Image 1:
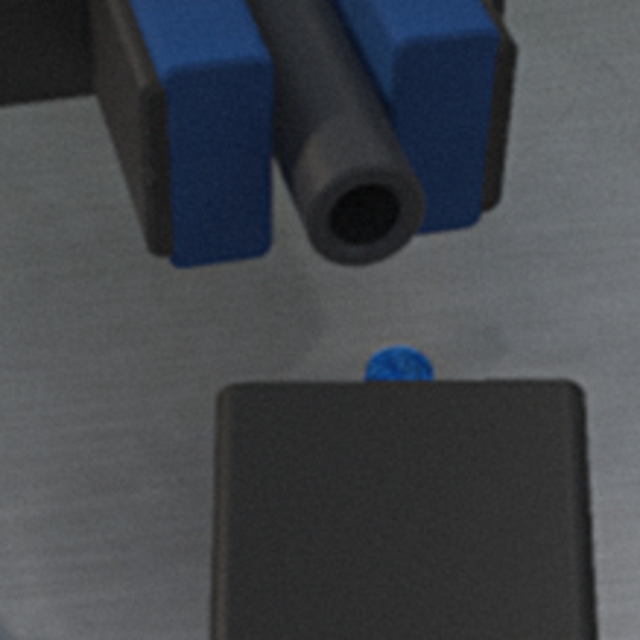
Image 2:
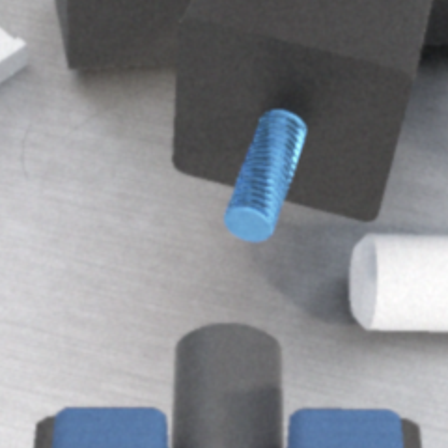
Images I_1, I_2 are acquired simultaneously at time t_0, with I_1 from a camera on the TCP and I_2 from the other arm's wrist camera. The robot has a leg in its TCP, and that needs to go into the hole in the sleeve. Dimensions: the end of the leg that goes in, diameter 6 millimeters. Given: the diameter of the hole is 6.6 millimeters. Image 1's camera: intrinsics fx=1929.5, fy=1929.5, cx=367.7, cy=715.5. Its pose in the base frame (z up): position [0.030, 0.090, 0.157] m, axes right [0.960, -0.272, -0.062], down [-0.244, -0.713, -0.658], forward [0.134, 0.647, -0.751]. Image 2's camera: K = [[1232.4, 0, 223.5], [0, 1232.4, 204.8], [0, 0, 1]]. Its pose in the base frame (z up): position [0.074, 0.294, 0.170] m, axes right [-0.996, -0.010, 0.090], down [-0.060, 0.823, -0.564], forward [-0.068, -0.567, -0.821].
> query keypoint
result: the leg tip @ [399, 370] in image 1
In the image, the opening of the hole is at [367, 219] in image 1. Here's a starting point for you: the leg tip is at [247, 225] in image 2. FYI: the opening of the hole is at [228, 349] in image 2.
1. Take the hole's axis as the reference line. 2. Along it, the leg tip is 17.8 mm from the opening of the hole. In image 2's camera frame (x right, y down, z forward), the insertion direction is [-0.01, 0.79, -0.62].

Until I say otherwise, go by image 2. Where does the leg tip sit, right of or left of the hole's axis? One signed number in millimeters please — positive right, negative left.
+2.1
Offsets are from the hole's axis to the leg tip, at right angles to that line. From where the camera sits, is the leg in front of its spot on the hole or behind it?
behind
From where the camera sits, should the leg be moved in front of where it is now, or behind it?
in front
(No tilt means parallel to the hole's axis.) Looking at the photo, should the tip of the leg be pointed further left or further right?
It should be pointed further right.
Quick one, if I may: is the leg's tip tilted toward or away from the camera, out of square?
Toward
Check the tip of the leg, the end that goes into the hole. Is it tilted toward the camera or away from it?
Toward the camera
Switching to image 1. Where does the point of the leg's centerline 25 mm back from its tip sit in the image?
[402, 593]
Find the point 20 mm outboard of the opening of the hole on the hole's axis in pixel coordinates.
[432, 363]
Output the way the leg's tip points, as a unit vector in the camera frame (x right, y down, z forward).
[0.00, -0.79, 0.61]
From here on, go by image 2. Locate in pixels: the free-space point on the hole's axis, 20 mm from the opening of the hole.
[229, 198]
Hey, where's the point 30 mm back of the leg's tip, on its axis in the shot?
[310, 51]
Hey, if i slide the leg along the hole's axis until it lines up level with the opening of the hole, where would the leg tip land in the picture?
[248, 361]
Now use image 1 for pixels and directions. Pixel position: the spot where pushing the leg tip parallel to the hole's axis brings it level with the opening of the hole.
[343, 243]
